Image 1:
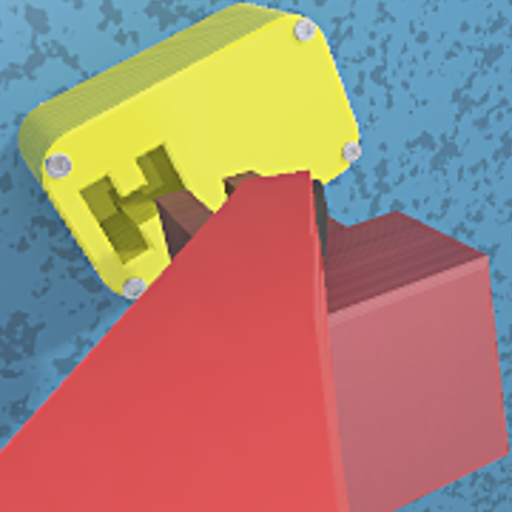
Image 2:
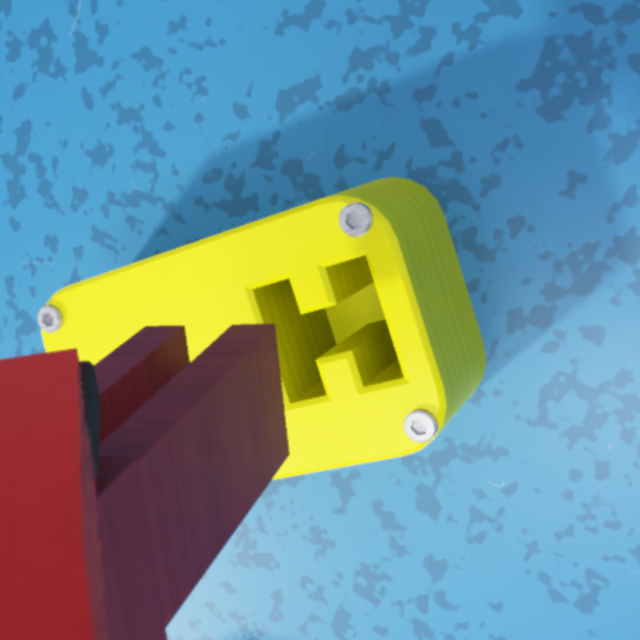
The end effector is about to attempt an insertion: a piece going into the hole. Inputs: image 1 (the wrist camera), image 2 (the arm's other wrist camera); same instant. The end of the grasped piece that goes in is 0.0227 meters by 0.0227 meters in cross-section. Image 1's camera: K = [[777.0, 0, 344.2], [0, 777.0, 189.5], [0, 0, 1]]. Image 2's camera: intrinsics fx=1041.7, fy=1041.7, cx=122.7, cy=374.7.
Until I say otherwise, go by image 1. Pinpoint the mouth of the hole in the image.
(144, 206)
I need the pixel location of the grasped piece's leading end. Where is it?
(215, 230)
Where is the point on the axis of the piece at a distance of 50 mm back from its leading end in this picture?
(300, 309)
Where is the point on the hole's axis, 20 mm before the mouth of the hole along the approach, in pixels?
(170, 232)
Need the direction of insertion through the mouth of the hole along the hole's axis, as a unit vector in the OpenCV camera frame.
[-0.51, -0.29, 0.81]
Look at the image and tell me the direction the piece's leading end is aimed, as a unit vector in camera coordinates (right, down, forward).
[-0.44, -0.22, 0.87]
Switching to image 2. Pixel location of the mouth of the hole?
(324, 333)
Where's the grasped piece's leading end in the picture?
(217, 389)
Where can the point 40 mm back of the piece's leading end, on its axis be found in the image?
(111, 498)
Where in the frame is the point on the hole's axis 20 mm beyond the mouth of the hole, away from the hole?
(283, 359)
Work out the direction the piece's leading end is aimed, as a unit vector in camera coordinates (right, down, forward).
[0.43, -0.35, 0.83]
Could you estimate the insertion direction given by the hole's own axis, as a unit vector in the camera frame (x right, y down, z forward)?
[0.51, -0.26, 0.82]
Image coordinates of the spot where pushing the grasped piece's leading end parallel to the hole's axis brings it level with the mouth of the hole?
(289, 344)
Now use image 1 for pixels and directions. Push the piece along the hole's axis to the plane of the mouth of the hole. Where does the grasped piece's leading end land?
(169, 189)
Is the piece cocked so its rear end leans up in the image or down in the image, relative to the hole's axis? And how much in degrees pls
Up, 5.0°
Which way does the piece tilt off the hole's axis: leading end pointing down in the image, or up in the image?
Down
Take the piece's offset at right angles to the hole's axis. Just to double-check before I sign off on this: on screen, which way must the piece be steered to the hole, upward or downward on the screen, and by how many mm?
Downward, 3.2 mm
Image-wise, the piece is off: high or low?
High
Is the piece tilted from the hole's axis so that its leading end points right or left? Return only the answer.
Right
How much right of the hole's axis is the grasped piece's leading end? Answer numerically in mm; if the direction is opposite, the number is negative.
6.9
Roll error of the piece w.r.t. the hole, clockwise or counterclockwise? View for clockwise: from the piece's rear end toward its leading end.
Clockwise
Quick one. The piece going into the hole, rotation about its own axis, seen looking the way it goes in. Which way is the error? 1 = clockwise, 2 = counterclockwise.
1
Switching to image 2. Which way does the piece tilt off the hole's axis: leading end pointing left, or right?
Left
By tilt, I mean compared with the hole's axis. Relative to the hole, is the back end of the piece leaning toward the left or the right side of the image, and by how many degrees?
Toward the right side, 5.0 degrees
